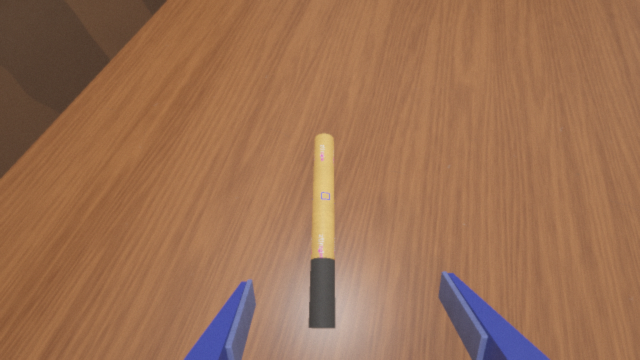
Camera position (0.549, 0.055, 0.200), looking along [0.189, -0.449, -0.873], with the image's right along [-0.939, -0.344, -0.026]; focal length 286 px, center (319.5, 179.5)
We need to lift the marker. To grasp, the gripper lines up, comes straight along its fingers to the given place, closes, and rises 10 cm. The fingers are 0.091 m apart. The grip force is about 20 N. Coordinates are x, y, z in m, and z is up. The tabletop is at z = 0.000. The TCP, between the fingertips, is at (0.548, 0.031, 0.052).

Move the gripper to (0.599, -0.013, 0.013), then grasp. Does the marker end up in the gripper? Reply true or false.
true

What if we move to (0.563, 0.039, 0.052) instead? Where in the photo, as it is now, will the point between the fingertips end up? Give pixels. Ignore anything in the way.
(312, 292)
